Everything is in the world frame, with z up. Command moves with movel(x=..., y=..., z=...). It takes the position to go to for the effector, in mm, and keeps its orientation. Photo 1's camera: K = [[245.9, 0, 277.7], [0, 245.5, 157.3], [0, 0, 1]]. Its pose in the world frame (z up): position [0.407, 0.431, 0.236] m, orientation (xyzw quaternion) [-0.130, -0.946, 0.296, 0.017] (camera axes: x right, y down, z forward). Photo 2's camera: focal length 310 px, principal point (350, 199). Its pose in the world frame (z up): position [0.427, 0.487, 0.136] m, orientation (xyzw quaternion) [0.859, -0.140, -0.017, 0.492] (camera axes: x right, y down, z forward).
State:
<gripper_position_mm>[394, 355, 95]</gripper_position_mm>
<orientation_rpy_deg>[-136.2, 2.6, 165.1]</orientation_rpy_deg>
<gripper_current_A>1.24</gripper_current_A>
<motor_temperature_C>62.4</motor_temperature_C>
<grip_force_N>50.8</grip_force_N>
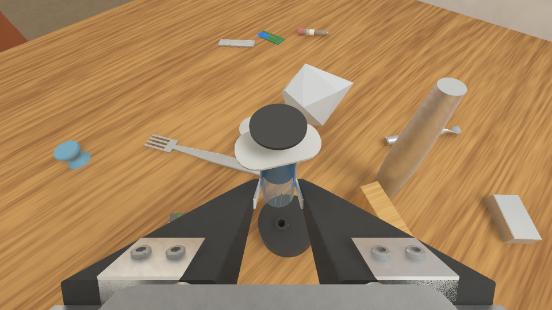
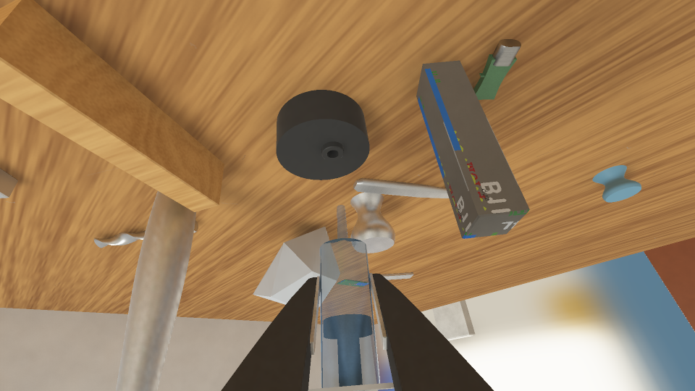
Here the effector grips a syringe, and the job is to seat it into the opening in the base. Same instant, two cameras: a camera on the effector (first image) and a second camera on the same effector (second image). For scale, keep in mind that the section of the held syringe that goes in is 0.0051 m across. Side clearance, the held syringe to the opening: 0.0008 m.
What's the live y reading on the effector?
355 mm

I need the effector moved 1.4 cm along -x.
movel(x=380, y=355, z=95)
